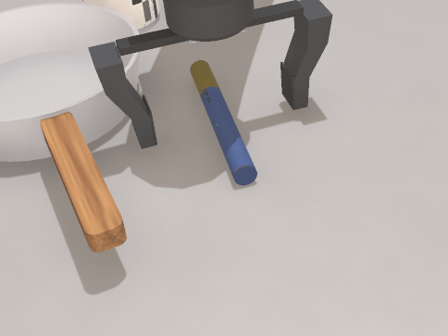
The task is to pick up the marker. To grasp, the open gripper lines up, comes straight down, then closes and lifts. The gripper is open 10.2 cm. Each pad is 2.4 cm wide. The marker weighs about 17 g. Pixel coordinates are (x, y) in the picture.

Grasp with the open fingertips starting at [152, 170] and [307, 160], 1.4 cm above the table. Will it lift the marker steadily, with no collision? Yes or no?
No
